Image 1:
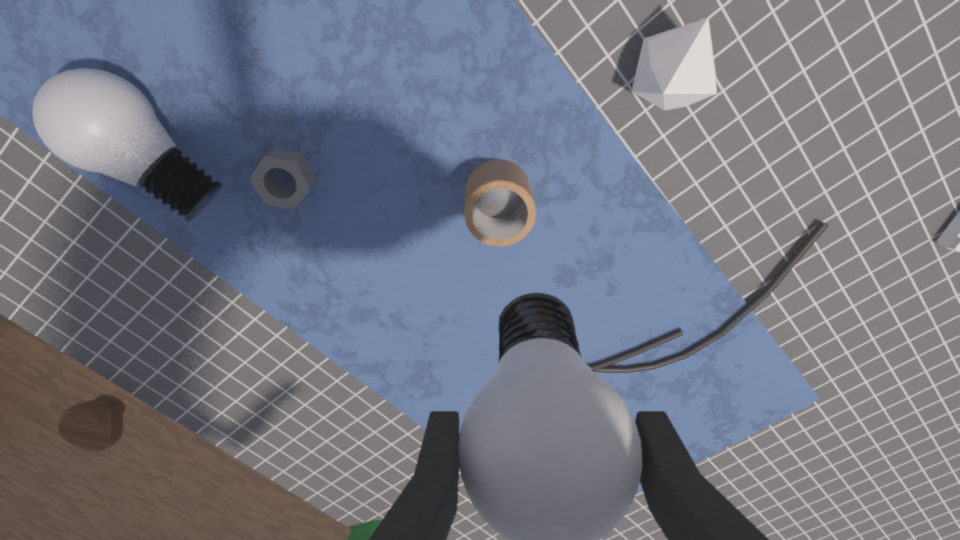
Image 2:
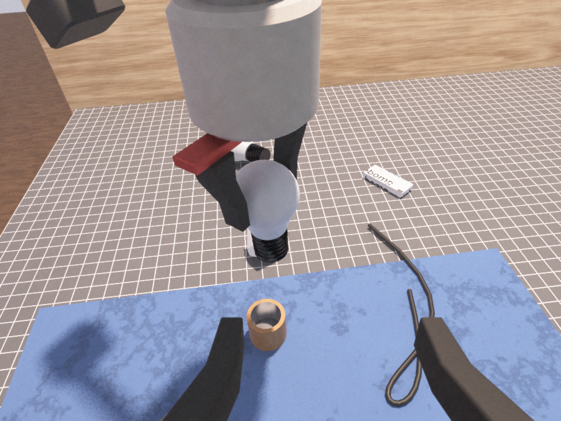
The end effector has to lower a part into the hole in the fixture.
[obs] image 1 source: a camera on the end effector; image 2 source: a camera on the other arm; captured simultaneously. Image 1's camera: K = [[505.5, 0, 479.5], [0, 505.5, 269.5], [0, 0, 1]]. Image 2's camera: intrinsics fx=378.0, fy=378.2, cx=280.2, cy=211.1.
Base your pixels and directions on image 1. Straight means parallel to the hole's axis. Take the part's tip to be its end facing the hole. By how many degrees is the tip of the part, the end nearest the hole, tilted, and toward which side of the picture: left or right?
2° to the right
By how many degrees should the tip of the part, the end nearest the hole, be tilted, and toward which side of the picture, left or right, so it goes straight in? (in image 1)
2° to the left
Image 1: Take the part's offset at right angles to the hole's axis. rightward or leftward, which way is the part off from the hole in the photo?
rightward
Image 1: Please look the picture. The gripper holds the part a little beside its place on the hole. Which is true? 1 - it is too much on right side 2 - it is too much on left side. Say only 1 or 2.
1
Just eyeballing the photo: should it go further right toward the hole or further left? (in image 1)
It should go further left.
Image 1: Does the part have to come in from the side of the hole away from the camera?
Yes
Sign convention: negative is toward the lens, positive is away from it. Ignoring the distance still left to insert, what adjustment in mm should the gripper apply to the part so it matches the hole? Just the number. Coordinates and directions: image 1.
-6.3
